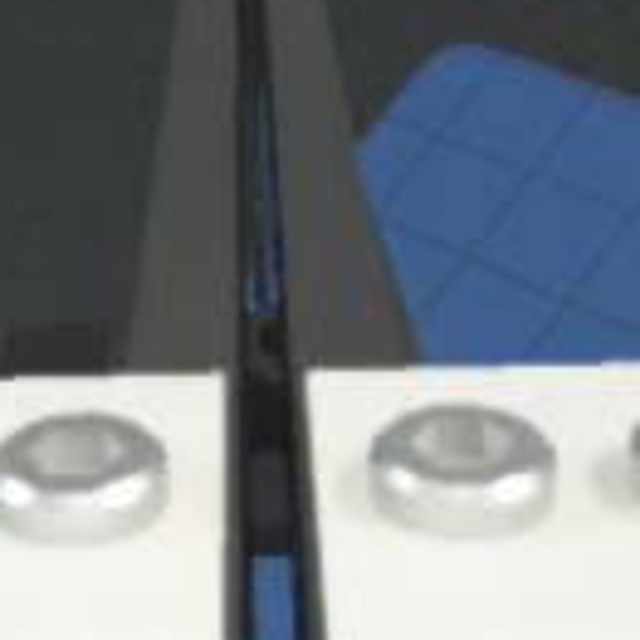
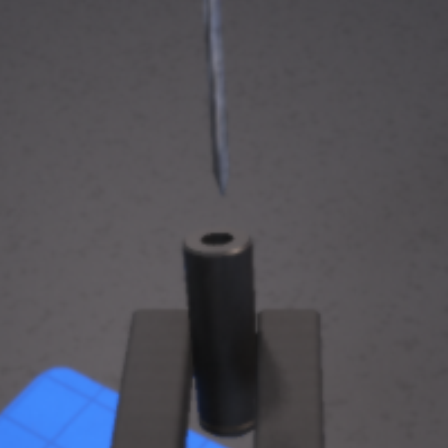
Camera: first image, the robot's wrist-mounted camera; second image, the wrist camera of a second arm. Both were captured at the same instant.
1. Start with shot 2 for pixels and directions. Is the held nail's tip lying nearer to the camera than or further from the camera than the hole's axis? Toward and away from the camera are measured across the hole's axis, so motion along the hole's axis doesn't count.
Nearer
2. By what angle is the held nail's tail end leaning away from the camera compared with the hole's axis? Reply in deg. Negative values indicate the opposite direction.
0
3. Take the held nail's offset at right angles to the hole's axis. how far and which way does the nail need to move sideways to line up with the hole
1 mm left
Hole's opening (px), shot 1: [278, 339]
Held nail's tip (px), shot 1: [262, 311]
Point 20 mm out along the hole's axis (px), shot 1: [275, 213]
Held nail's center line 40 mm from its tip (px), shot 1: [251, 20]
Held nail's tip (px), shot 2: [223, 196]
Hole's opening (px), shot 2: [216, 239]
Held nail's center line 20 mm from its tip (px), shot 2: [214, 36]
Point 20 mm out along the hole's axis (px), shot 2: [207, 85]
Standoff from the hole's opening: 6 mm
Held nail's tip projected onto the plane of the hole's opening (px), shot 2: [226, 242]
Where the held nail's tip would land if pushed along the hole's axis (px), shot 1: [263, 348]
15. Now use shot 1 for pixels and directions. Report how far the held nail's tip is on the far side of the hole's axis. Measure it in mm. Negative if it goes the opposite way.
-1
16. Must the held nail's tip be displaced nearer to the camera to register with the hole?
No
